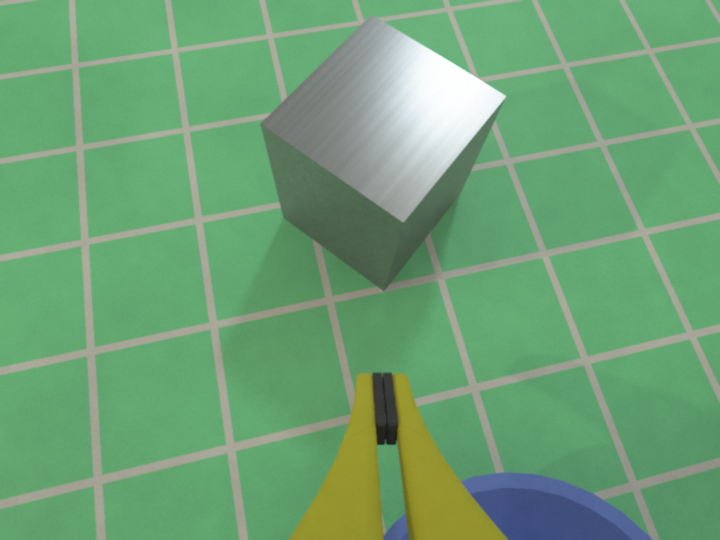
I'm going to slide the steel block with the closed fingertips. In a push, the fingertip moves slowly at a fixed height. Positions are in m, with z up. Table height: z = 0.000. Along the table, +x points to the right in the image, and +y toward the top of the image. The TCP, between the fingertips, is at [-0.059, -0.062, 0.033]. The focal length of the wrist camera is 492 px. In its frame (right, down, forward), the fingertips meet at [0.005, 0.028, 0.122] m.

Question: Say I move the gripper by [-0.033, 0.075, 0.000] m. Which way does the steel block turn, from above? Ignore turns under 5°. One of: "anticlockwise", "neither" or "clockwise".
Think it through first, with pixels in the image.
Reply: The push goes from [381, 381] to [266, 124].
In the image, it goes mostly up.
The center of mass is at [378, 166]. Projected to the push's height, it's at [380, 154].
The push's line passes left of the center of mass.
Pushing up, left of the center of mass, turns it clockwise.
Answer: clockwise

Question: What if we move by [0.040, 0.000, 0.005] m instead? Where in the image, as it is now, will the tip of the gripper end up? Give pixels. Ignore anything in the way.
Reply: [548, 379]

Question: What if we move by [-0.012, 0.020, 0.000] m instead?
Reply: [335, 302]
